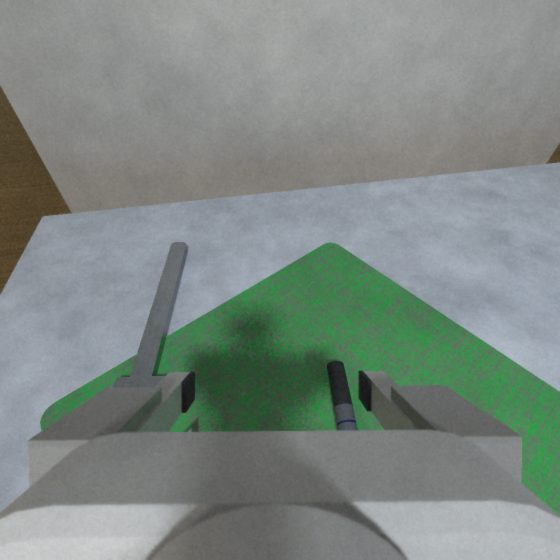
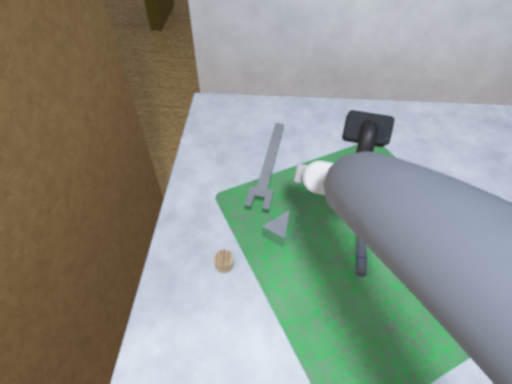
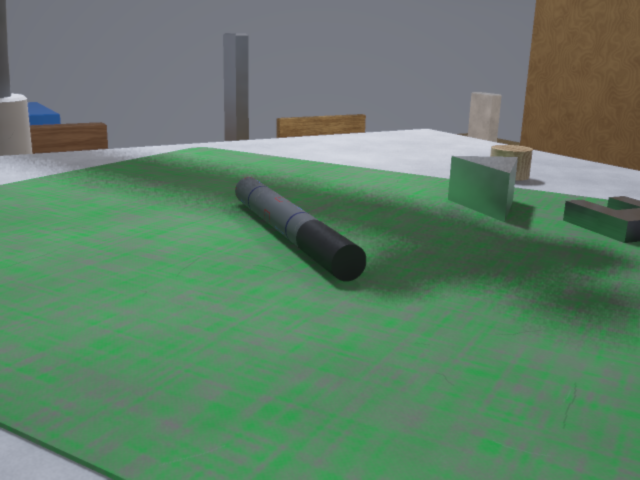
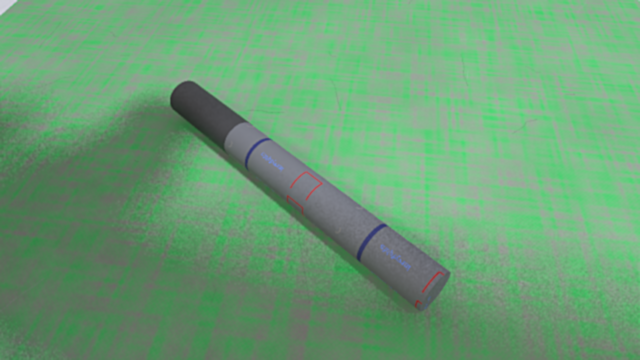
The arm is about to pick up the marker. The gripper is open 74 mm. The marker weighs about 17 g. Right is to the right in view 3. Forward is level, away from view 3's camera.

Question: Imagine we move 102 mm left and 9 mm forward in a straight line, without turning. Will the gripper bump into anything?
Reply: No
